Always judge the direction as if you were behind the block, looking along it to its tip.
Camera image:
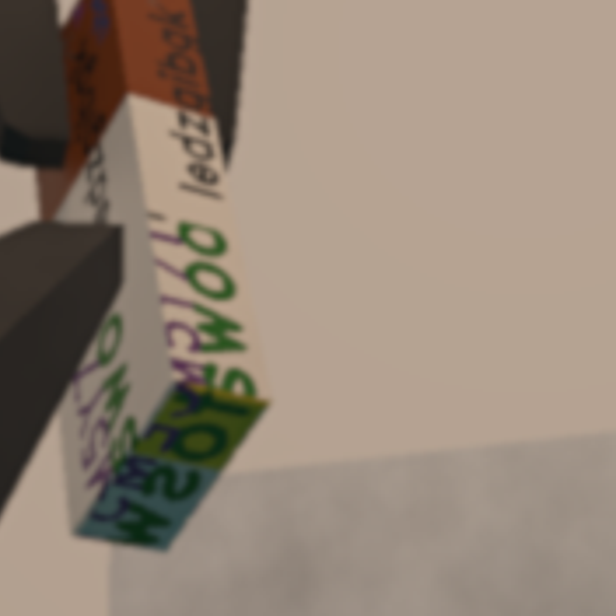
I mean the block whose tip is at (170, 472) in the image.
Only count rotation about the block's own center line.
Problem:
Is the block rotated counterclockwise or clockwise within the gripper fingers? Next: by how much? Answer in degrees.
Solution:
counterclockwise, 15°

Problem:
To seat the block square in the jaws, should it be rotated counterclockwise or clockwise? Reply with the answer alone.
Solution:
clockwise
